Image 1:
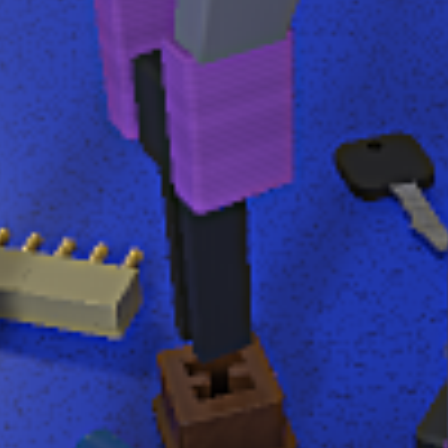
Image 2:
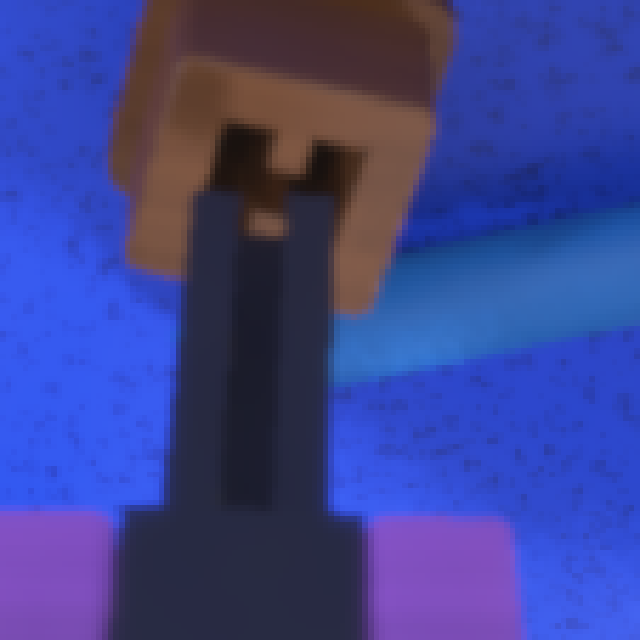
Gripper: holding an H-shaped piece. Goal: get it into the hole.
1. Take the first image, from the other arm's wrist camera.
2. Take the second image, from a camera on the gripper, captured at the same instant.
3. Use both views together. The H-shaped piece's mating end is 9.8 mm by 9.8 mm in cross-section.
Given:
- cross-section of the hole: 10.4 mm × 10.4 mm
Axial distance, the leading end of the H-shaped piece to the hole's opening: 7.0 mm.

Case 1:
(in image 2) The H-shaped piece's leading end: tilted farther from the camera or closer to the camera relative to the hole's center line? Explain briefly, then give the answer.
If it were straight, the H-shaped piece would be seen about 35° from end-on
It's seen about 34° from end-on
Its rear end leans 35 - 34 = 1° closer to the camera, so its leading end points farther from the camera
Final answer: farther
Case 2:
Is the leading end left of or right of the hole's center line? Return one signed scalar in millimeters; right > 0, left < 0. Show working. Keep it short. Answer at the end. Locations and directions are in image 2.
Leading end at [262, 248], hole at [277, 194]
Gap along the axis ≈ 7.0 mm
Pushed straight in, it lands at [263, 191]
Its miss has a component of 14.4 px left
Scale that way ≈ 13.93 px/mm
Offset = 14.4 / 13.93 = 1.0 mm
Final answer: -1.0
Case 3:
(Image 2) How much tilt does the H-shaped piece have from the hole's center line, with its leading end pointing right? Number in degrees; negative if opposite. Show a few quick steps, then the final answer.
Leading end at [262, 248]
30 mm back along its center line: [246, 523]
If it were straight, that would be at [258, 534]
The difference has a component of 11.5 px left
At about 16.65 px/mm, that's 11.5 / 16.65 = 0.7 mm
Its rear end leans asin(0.7 / 30) = 1° that way, so its leading end points right
Final answer: 1
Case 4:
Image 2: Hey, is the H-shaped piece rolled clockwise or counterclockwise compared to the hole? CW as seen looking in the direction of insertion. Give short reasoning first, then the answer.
Across its leading end, its midline runs from [201, 245] to [323, 250]
Matched to the hole, that would run from [202, 234] to [321, 261]
So it's rolled about 13° counterclockwise
Final answer: counterclockwise
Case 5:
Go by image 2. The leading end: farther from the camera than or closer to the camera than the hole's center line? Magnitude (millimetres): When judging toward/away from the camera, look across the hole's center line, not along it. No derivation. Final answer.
0.2 mm closer
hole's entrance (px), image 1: [218, 374]
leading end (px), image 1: [214, 340]
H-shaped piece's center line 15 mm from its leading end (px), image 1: [209, 271]
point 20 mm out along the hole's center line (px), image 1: [210, 286]
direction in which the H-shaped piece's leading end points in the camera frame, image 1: [0.05, 0.75, 0.66]
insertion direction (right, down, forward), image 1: [0.06, 0.72, 0.69]
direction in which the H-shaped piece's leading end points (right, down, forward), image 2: [0.02, -0.62, 0.78]
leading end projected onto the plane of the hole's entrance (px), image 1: [217, 370]
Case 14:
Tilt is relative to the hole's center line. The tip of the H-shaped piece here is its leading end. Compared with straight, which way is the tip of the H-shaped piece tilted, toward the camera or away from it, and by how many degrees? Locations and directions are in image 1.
Toward the camera, 2°
